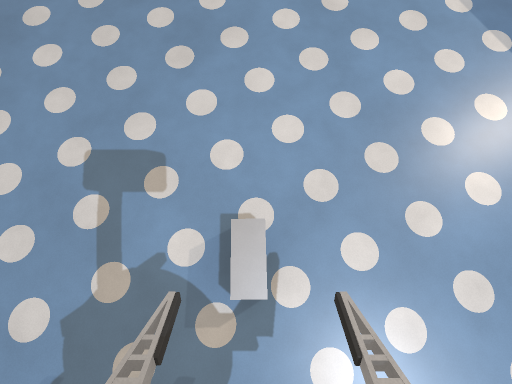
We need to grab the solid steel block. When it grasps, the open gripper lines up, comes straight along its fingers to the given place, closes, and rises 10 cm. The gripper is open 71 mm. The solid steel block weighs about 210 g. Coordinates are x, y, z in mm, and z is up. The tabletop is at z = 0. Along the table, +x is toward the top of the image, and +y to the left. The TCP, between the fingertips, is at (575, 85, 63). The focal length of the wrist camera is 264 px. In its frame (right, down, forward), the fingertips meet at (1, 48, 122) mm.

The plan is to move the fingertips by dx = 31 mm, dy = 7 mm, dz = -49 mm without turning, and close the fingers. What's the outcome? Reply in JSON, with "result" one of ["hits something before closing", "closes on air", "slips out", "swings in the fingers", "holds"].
{"result": "holds"}

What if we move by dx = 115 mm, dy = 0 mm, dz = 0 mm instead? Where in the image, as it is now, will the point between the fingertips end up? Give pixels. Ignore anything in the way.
(257, 91)

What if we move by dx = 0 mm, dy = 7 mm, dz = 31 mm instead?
(236, 300)

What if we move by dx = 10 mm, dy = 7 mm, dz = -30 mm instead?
(245, 273)

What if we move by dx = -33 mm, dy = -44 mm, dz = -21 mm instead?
(345, 364)
